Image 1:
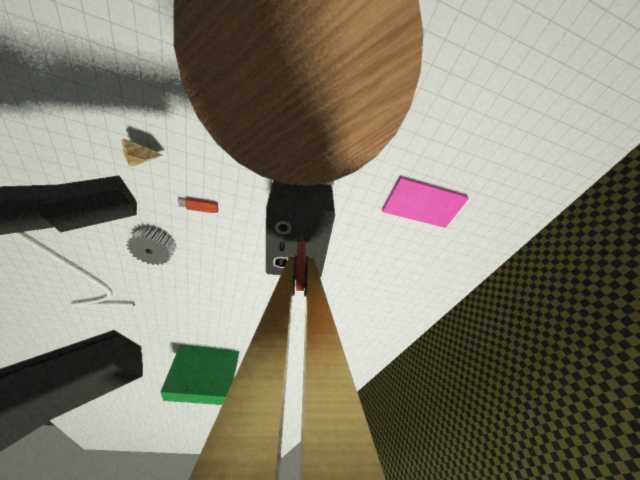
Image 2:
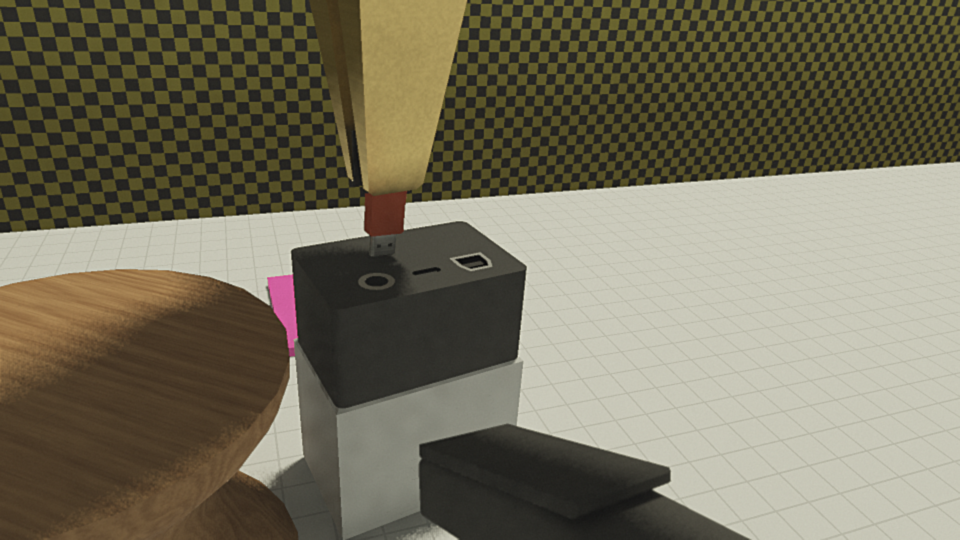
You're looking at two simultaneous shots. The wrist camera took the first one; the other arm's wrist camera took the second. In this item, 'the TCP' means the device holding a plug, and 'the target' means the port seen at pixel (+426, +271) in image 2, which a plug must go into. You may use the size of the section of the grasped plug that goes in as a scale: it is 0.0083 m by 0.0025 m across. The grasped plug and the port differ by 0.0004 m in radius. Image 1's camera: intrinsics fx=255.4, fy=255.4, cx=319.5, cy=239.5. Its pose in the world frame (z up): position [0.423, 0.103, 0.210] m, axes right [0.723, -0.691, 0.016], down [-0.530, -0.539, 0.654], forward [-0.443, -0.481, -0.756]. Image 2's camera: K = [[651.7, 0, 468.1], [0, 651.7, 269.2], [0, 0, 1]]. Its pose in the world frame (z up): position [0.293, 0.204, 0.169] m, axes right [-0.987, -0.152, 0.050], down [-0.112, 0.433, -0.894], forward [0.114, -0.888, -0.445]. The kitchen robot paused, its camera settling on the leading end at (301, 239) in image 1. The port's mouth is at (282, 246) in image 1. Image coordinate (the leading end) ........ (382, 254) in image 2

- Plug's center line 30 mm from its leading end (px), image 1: (300, 278)
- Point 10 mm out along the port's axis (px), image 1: (280, 256)
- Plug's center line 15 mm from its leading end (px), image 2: (385, 206)
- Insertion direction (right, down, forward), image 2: [-0.05, 0.89, 0.44]
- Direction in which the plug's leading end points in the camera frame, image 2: [-0.11, 0.92, 0.38]
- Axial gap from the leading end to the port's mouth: 1.8 mm
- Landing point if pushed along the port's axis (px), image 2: (382, 259)
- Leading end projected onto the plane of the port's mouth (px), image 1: (301, 237)

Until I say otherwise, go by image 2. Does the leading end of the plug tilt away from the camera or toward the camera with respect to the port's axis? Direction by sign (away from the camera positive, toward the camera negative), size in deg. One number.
-3.5

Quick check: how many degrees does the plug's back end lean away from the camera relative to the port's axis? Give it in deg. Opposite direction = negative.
3.5

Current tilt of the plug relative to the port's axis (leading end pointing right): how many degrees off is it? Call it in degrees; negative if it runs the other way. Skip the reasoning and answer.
-3.8

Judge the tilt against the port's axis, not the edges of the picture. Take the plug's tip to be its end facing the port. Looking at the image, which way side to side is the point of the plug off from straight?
Left

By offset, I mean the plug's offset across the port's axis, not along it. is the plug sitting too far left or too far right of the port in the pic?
too far left

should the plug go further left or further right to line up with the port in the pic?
further right

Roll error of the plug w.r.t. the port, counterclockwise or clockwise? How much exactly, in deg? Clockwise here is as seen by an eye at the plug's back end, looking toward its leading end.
Counterclockwise, 3.4°

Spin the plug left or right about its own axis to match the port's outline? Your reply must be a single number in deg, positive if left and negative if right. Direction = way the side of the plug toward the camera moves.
3.4

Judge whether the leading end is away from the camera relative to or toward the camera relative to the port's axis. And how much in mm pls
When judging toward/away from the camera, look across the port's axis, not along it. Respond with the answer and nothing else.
Away, 7.5 mm

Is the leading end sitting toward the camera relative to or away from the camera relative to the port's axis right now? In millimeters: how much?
Away, 7.5 mm

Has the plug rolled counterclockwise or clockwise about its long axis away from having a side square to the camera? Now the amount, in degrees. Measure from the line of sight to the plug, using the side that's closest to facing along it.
Counterclockwise, 27.3°

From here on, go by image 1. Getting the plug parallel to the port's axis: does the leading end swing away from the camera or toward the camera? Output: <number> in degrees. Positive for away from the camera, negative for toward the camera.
4.9

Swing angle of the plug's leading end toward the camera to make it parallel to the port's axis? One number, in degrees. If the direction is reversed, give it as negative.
-4.9
